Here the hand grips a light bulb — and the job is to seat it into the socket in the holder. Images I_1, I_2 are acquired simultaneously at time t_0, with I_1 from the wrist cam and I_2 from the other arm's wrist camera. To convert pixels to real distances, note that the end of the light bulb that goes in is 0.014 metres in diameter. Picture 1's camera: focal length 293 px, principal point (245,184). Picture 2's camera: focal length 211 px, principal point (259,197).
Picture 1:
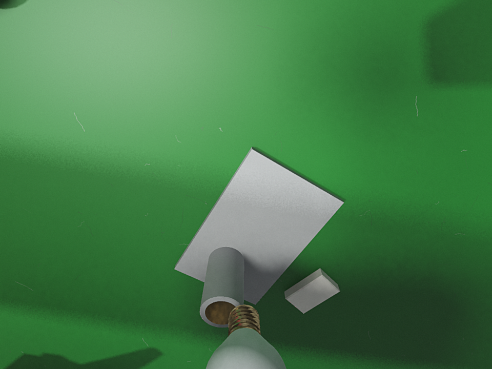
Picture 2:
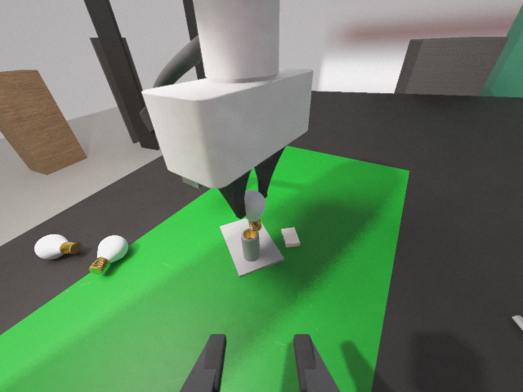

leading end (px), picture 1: (243,316)
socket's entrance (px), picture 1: (221,313)
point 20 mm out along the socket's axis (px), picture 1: (217,355)
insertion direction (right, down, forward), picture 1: [0.00, -0.44, 0.90]
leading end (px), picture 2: (255,228)
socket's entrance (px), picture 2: (249,234)
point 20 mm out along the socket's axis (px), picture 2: (248,220)
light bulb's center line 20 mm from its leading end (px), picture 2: (253,213)
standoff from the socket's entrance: 1.1 mm
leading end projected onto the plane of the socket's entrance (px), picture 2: (255,228)
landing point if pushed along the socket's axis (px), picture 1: (243,314)

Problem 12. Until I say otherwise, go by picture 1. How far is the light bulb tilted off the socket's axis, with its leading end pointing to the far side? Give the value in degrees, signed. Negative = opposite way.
8.2

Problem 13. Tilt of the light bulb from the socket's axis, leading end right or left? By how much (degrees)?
1.3 deg left
